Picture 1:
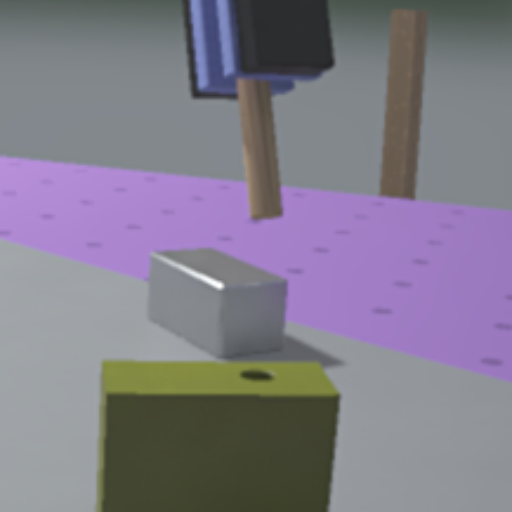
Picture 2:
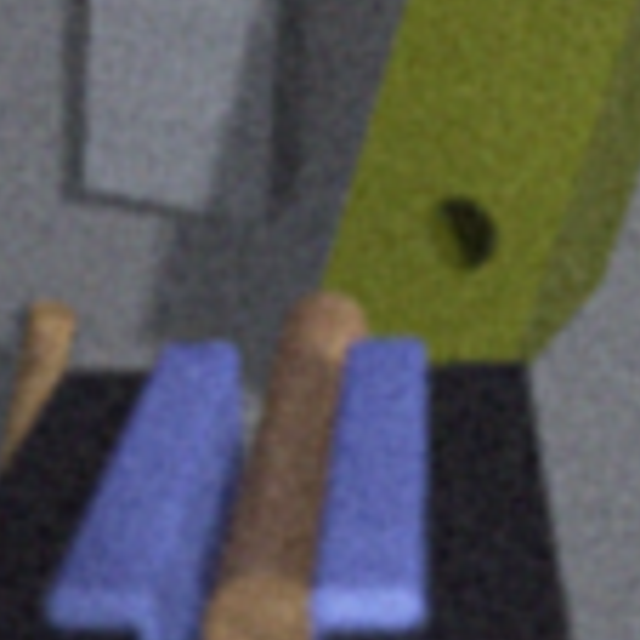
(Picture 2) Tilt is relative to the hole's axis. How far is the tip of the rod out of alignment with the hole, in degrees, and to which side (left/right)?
19 degrees, left

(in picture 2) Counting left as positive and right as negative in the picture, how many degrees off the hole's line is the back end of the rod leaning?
-19°
